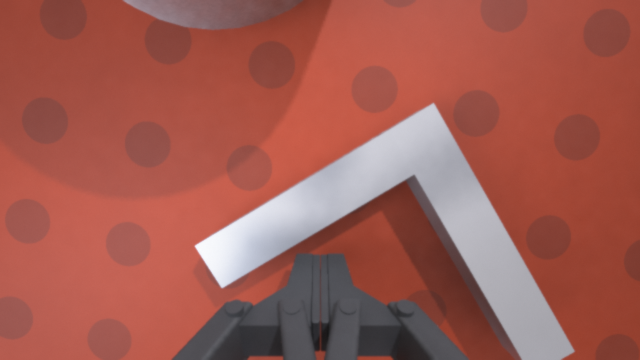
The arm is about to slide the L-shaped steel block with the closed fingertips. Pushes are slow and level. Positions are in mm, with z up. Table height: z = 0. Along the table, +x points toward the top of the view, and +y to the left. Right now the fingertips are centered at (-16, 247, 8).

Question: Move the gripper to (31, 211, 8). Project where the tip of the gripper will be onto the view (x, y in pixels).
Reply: (428, 131)

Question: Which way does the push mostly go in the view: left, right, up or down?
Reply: up

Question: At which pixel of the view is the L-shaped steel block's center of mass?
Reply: (399, 223)

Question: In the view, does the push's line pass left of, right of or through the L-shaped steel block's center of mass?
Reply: Left of it

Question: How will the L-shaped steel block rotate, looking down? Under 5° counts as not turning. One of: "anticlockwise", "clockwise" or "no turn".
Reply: clockwise

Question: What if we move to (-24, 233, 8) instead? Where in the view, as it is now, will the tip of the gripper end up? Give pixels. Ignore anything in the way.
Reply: (361, 290)

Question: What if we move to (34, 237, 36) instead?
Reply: (360, 110)

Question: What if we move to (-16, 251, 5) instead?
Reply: (310, 263)
